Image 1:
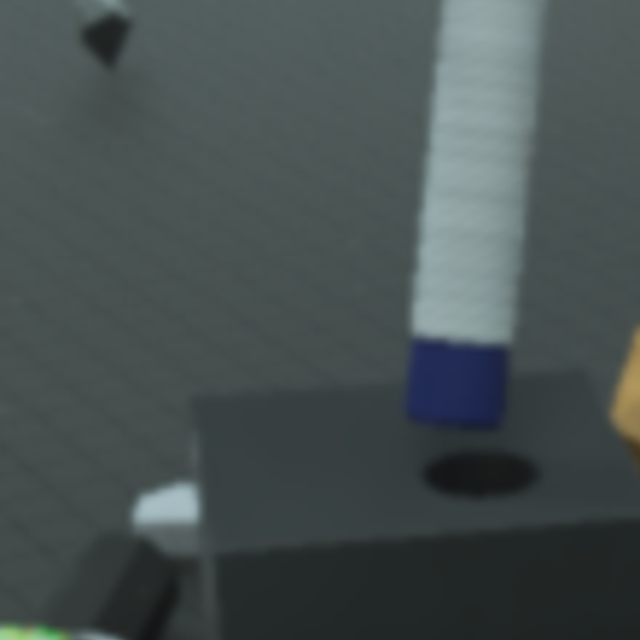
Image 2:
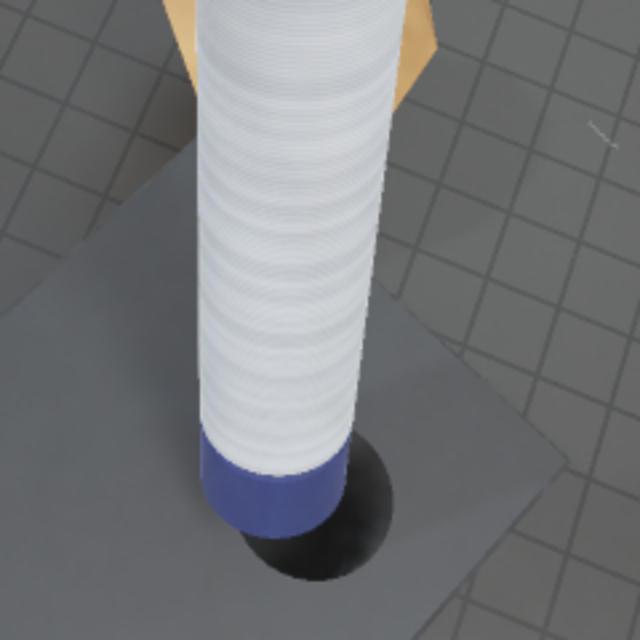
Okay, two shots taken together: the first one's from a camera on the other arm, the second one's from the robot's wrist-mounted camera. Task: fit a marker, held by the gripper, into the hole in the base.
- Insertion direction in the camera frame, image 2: [-0.10, 0.37, 0.92]
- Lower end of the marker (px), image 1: (453, 425)
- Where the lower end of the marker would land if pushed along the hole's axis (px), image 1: (454, 464)
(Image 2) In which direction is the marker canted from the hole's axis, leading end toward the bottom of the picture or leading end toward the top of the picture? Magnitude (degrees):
20.0° down
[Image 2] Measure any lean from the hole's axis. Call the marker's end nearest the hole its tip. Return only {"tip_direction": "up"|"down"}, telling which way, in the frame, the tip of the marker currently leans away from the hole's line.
{"tip_direction": "down"}
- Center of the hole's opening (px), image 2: (312, 497)
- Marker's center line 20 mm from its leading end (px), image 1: (469, 262)
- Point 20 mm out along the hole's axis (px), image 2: (360, 448)
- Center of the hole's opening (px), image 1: (481, 474)
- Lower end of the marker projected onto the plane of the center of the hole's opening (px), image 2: (262, 491)
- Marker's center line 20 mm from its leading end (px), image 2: (280, 338)
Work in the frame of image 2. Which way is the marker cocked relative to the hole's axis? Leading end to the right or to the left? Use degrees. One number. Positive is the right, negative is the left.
6.3
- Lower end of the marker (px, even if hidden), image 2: (272, 479)
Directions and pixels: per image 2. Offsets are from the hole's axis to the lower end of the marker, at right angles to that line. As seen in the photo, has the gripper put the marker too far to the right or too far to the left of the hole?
It has put it too far to the left.
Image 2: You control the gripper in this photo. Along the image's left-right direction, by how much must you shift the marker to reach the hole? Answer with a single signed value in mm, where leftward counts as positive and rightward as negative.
-4 mm
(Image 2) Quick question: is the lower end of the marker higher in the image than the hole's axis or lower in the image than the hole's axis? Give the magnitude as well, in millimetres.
0 mm
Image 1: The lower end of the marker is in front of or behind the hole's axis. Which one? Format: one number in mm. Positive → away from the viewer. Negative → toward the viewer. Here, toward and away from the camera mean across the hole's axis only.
3
